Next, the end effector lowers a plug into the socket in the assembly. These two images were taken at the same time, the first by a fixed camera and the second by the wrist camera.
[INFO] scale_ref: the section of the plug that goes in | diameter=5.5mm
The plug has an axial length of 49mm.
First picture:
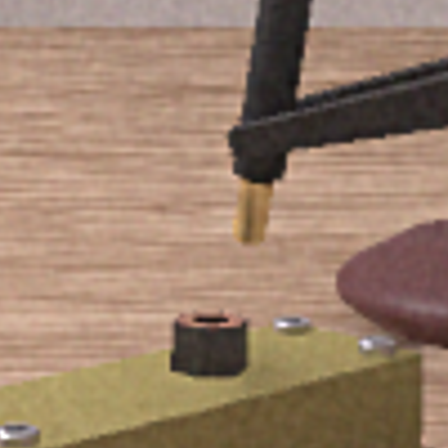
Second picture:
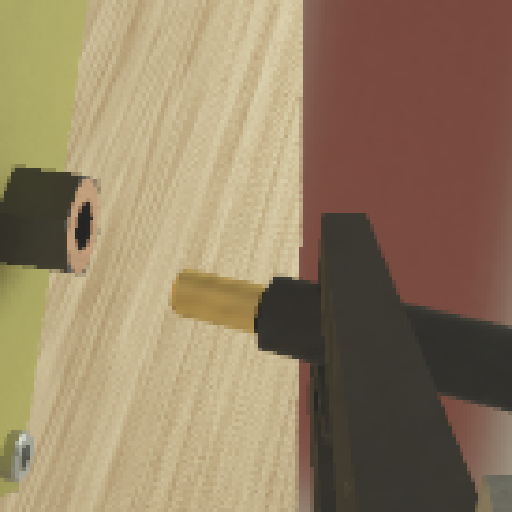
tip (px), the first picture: (247, 241)
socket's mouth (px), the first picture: (210, 320)
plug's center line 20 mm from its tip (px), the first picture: (266, 121)
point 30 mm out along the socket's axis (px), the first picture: (212, 137)
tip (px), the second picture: (176, 290)
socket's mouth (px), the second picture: (83, 226)
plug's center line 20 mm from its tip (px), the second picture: (350, 331)
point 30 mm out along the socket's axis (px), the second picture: (341, 261)
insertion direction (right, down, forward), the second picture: [-0.97, -0.15, 0.19]
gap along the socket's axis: 1.26 cm
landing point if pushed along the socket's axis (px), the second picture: (69, 274)
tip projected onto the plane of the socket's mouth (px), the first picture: (246, 317)
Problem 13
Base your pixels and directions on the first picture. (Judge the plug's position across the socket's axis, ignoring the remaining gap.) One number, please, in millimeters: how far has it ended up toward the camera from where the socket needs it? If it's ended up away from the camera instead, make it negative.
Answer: -2.3 mm
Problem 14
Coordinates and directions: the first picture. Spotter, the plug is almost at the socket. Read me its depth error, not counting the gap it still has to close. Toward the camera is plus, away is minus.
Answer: -2.3 mm
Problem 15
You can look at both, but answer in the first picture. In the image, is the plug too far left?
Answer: No
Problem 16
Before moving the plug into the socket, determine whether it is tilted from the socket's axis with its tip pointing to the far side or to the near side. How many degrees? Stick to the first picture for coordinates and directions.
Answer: far side, 1 degree
